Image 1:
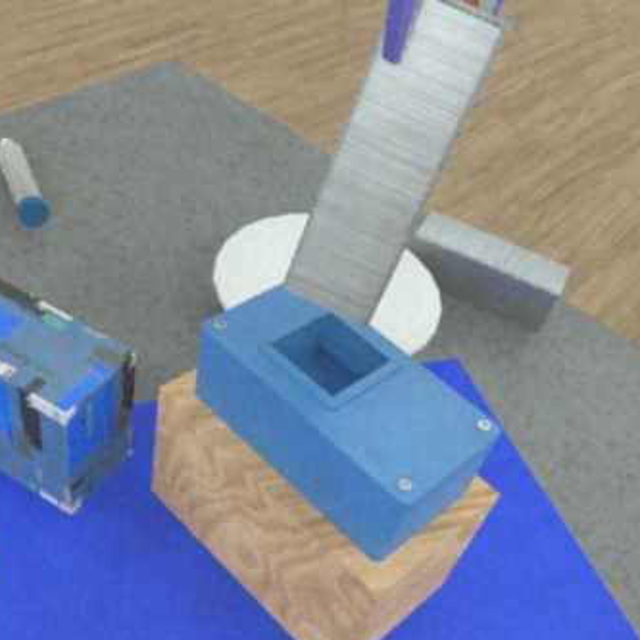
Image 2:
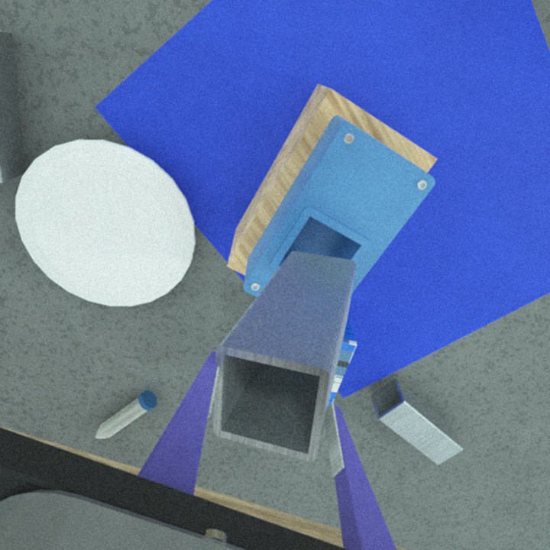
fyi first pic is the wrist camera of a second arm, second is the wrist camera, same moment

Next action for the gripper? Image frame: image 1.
Swing the held part's rear end 7° left and 15° toward the camera, pivoting on its tip. Turn it 26° clockwise, as seen from its rear end. Shift the held part 4.7 mm right and 2.5 mm toward the camera. Then push it straight in.

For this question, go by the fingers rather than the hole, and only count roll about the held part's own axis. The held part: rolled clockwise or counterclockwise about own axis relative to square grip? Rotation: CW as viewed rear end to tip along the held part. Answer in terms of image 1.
Counterclockwise
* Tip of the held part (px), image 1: (334, 290)
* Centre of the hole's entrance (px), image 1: (331, 352)
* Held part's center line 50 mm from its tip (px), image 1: (399, 141)
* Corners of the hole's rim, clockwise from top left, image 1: (269, 343), (329, 311), (391, 360), (332, 397)
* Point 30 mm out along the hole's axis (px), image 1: (351, 283)
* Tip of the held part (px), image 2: (319, 286)
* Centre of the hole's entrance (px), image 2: (319, 255)
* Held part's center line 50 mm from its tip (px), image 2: (296, 338)
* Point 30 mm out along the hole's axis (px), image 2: (326, 283)
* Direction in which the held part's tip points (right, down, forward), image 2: [0.26, -0.34, 0.91]
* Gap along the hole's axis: 23.7 mm
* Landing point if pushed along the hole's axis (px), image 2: (314, 264)
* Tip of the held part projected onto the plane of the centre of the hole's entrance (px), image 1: (319, 343)

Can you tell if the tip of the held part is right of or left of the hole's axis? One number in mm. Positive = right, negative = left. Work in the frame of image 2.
-3.3

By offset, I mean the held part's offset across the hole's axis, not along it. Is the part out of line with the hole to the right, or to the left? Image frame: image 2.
left
